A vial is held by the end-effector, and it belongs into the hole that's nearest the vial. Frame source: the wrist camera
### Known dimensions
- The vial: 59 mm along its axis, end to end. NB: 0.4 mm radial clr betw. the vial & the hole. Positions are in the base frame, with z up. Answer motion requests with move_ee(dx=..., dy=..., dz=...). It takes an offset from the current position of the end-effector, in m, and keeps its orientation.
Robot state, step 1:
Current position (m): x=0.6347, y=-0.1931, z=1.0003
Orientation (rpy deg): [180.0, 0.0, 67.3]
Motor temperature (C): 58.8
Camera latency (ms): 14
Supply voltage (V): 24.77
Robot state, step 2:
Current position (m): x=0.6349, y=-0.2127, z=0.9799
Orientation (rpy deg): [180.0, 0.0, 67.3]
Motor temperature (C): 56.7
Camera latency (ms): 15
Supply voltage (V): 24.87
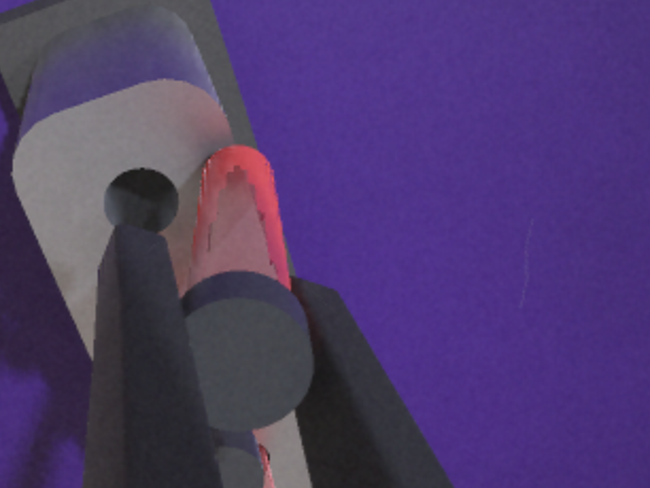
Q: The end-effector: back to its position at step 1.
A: move_ee(dx=-0.0002, dy=0.0196, dz=0.0204)

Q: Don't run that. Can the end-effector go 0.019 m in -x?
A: move_ee(dx=-0.0190, dy=0.0000, dz=0.0000)
